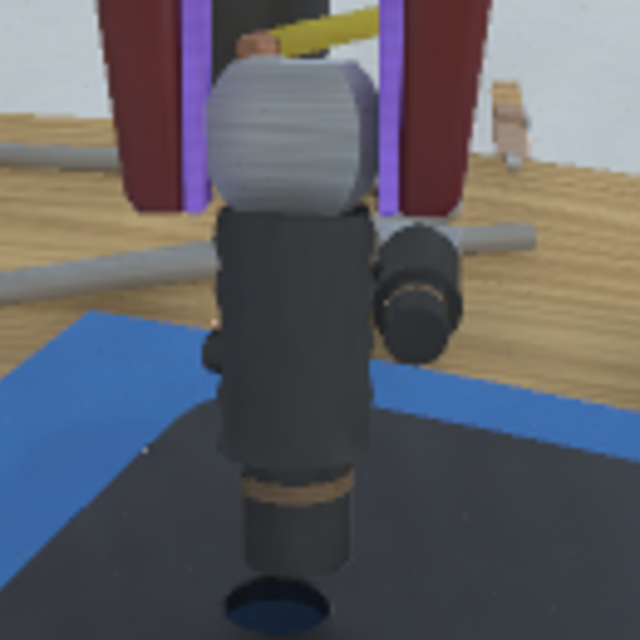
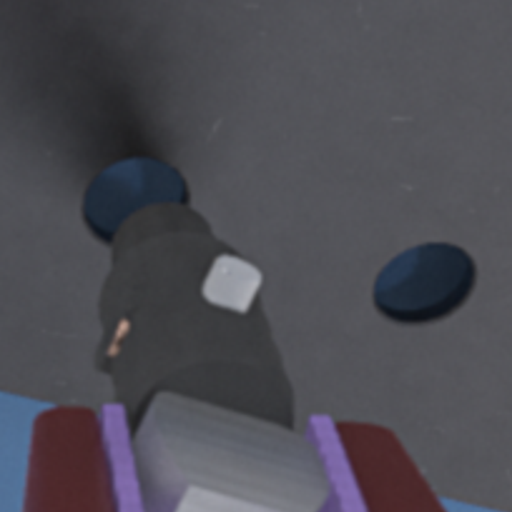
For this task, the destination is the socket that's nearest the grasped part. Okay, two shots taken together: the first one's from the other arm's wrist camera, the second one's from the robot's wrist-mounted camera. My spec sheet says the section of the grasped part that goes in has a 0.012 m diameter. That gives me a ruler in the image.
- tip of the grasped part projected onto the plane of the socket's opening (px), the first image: x=295, y=611
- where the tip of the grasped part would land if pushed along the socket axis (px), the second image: x=153, y=215

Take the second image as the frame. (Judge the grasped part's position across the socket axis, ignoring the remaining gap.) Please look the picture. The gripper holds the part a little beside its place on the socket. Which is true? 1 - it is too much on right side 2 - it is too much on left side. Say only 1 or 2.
1

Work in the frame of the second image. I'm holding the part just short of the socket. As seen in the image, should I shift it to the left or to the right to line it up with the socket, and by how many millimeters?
To the left, 1.7 mm
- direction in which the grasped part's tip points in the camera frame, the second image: [0.00, -0.58, 0.81]
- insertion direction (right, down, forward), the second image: [-0.05, -0.70, 0.71]

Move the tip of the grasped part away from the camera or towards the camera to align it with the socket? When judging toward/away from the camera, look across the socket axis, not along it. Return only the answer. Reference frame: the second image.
towards

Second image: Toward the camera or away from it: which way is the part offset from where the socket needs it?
Away
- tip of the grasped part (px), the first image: x=296, y=559
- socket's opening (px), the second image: x=135, y=205
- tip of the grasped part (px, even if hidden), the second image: x=162, y=248
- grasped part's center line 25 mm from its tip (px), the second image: x=191, y=355
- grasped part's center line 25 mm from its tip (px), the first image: x=294, y=343
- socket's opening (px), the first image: x=276, y=603

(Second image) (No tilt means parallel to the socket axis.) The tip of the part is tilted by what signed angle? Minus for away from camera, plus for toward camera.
-9.0°

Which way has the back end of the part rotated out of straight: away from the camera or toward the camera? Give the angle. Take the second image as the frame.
Toward the camera, 9.0°
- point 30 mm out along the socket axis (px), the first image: x=282, y=365
